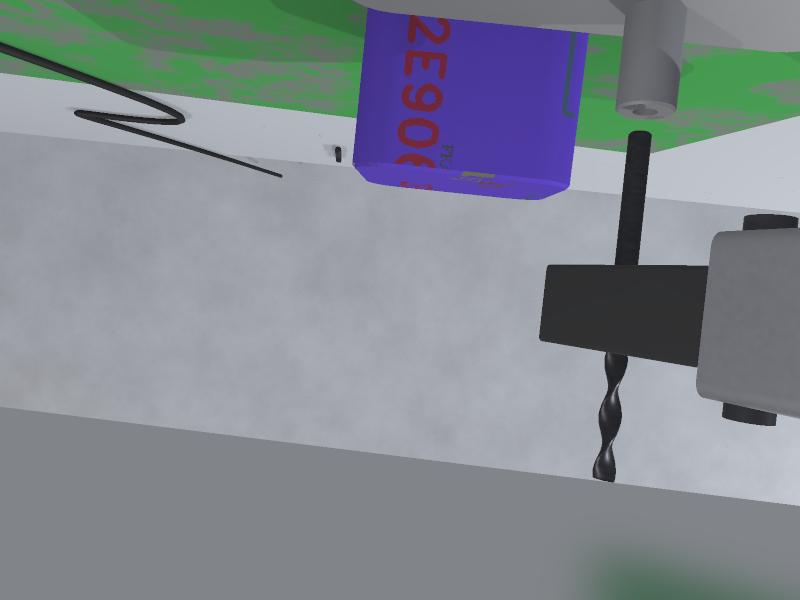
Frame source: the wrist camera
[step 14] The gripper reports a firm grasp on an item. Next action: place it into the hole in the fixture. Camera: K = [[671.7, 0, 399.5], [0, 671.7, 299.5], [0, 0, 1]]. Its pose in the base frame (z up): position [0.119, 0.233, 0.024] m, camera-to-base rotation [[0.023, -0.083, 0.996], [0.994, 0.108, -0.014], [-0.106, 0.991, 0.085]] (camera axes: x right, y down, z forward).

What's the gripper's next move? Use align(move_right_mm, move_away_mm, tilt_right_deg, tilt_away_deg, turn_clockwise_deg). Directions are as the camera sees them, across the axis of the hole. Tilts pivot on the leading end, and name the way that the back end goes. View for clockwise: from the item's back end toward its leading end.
align(0.4, -0.4, 0, 1, 0)

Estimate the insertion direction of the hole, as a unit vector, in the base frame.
[0.08, 0.00, -1.00]

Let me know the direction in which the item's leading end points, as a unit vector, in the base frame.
[0.10, 0.00, -1.00]

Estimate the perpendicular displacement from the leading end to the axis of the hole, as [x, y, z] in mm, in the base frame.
[-0.5, 0.2, 0.0]

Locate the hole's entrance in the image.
[645, 112]

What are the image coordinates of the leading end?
[640, 132]

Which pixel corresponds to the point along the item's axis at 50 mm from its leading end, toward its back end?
[606, 451]

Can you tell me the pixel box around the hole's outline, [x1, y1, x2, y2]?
[632, 108, 658, 115]

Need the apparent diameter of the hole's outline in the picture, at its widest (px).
26 px

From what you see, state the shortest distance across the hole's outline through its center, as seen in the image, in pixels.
7 px

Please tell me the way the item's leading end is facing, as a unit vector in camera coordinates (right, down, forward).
[0.11, -0.99, 0.01]

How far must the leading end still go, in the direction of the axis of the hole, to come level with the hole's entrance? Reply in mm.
3 mm

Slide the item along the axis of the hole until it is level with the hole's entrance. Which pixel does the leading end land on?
[642, 112]

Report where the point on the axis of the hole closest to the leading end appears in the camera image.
[642, 132]
